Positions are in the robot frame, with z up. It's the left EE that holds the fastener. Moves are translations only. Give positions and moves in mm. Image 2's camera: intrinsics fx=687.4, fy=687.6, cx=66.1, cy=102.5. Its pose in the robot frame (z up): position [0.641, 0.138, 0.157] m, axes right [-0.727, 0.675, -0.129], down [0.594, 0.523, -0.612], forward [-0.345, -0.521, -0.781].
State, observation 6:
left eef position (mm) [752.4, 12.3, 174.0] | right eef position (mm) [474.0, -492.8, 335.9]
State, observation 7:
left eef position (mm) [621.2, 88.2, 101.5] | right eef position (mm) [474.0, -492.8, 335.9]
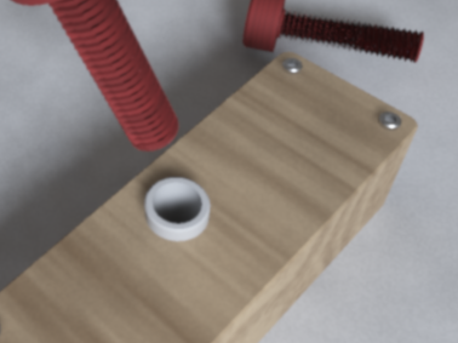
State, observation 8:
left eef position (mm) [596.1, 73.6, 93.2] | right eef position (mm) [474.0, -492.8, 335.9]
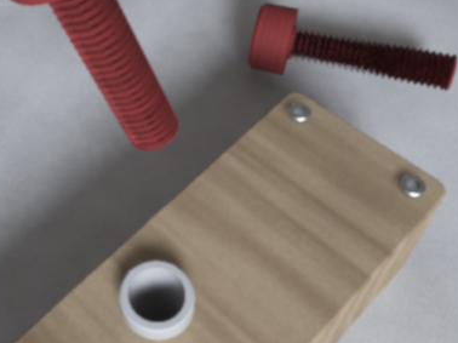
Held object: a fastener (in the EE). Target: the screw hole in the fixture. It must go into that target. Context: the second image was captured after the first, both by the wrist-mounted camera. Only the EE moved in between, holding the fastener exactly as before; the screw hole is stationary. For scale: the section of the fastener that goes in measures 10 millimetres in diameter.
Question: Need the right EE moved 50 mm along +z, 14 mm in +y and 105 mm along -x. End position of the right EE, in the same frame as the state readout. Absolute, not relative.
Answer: [369.0, -478.8, 385.9]
